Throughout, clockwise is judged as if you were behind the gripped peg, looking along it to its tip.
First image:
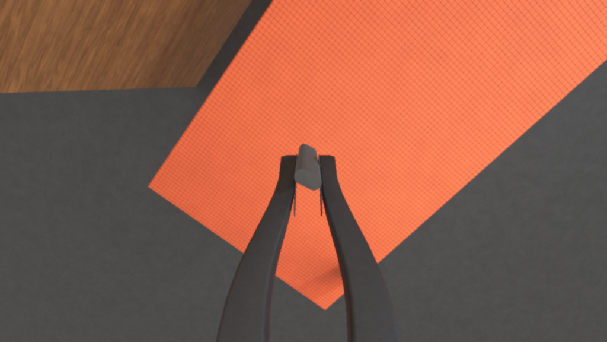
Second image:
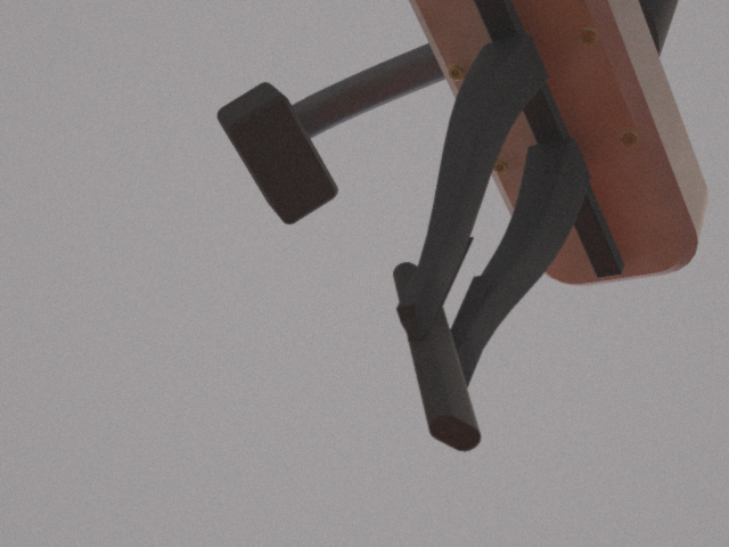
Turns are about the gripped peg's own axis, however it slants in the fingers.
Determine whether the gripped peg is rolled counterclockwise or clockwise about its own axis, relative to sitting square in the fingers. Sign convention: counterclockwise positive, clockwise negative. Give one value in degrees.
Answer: -29
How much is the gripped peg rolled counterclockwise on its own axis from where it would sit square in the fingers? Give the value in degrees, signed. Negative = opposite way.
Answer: -29
